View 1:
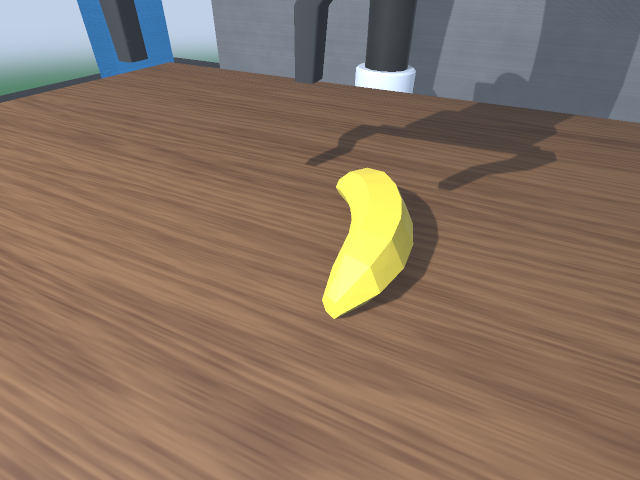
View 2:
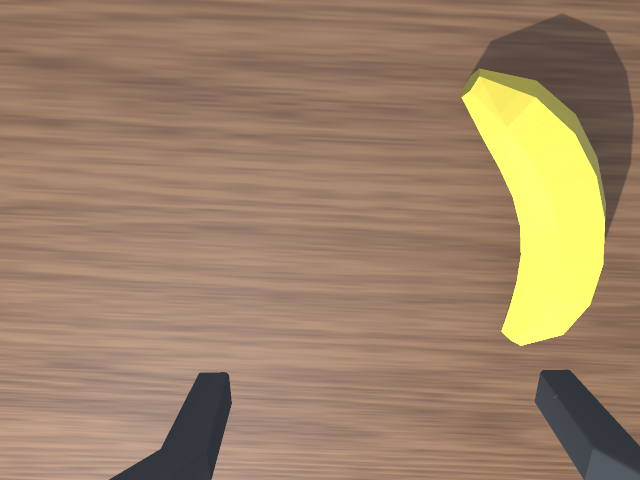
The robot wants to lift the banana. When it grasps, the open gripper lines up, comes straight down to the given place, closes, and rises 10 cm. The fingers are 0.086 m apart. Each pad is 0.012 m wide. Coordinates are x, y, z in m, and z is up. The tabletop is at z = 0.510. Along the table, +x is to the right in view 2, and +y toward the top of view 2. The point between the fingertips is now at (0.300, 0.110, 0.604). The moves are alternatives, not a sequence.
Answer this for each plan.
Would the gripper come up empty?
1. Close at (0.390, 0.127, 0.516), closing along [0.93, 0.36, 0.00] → No
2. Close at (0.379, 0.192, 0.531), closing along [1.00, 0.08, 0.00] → Yes
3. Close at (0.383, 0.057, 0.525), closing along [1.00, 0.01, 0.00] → Yes
